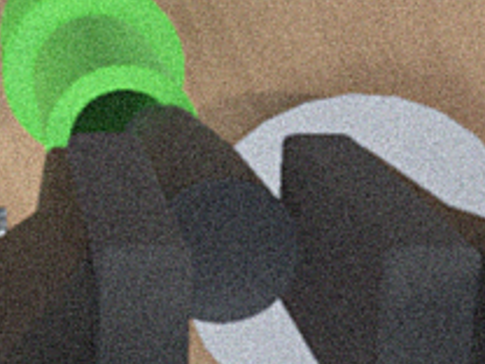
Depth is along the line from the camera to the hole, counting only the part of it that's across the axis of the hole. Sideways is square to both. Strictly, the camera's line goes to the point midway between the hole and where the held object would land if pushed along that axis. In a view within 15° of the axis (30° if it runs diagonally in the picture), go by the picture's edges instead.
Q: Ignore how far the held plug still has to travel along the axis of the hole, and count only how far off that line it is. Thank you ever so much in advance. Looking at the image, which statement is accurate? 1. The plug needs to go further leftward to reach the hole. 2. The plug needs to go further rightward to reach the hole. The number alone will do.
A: 1
